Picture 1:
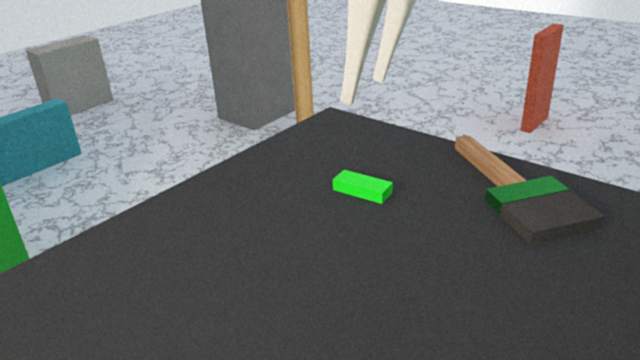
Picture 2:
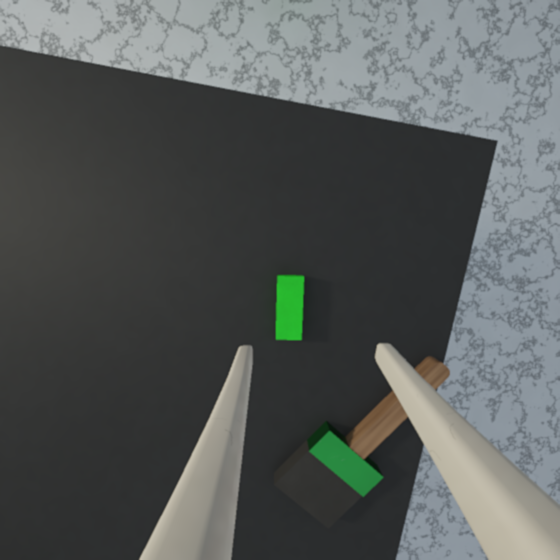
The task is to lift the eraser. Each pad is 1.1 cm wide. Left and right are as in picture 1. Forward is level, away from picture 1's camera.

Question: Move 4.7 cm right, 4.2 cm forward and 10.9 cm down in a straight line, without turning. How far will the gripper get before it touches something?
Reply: About 11.5 cm
